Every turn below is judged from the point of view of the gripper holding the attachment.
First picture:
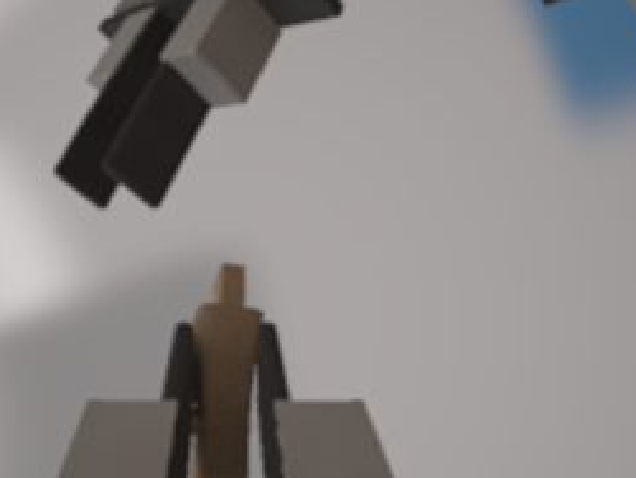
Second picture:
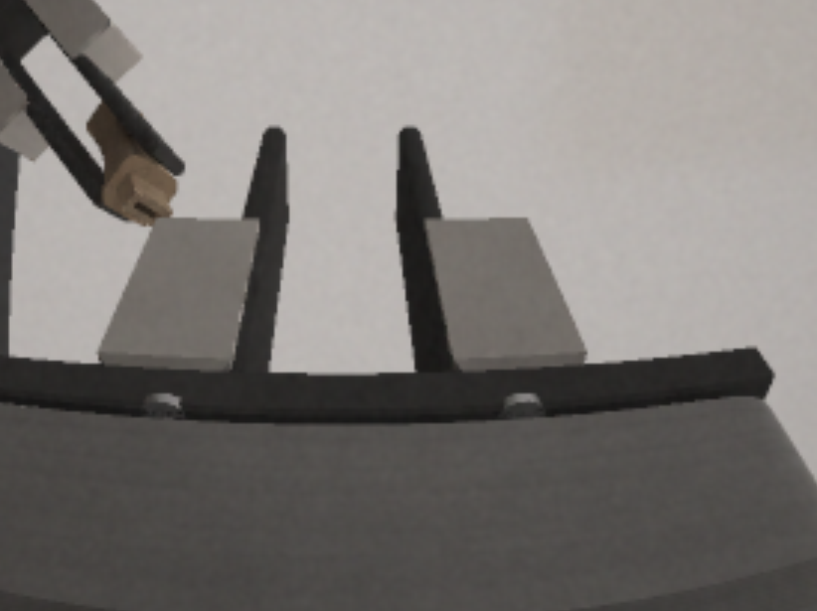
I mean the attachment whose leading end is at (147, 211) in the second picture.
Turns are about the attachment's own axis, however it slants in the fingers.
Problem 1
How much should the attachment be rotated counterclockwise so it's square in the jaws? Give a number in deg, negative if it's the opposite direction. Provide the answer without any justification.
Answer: +12
